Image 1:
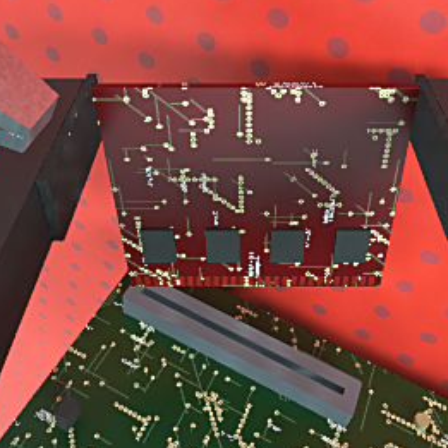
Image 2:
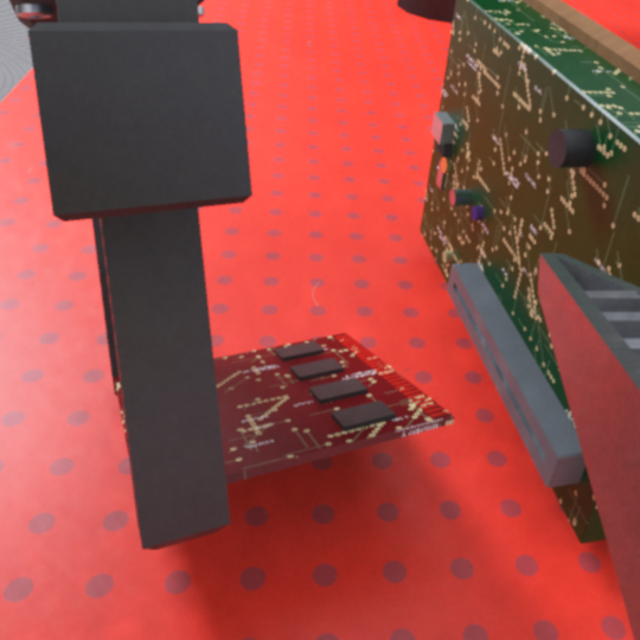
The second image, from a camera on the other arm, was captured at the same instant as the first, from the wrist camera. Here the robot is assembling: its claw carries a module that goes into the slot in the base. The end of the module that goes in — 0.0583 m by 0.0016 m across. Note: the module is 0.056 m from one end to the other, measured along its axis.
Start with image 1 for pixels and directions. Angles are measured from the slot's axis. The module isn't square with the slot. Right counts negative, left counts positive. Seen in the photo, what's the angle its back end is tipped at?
9°
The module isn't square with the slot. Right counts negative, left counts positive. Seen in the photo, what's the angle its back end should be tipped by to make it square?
-9°
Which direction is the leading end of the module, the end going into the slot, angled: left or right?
right
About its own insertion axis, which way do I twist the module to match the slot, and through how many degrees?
Clockwise, through 23 degrees.
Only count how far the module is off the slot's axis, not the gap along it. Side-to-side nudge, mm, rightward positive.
-1.0 mm
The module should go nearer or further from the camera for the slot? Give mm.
Nearer, 0.9 mm.
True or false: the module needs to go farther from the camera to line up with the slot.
False
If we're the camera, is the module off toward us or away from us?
away from us
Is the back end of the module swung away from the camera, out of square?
Yes
